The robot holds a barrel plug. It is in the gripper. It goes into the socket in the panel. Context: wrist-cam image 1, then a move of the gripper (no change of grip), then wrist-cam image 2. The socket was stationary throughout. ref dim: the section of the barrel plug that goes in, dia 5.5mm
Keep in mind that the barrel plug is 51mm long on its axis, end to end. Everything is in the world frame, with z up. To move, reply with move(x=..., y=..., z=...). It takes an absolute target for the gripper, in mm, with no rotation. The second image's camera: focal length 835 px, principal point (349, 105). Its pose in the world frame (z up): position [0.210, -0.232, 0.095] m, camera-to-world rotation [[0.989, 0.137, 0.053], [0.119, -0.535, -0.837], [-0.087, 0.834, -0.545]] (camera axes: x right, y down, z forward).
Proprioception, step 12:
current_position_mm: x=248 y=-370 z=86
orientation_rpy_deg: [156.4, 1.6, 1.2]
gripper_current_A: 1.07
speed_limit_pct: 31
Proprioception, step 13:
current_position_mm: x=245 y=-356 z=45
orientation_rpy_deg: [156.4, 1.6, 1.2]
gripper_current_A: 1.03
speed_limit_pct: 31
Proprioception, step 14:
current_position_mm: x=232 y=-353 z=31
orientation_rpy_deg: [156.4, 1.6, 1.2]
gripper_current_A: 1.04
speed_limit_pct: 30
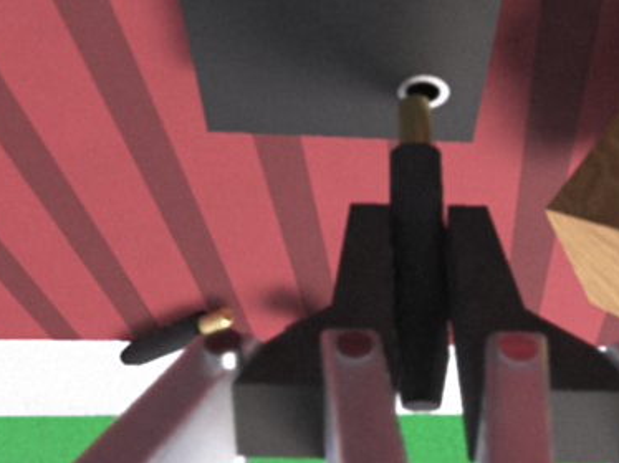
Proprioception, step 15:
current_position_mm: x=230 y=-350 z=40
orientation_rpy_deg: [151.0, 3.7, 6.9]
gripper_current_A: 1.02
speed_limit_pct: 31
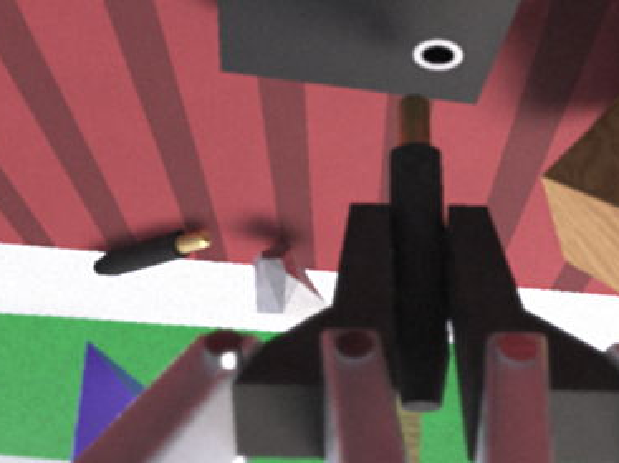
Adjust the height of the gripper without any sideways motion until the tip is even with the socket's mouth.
move(x=230, y=-350, z=30)

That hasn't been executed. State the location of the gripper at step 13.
x=245 y=-356 z=45

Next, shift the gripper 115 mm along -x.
move(x=115, y=-350, z=40)
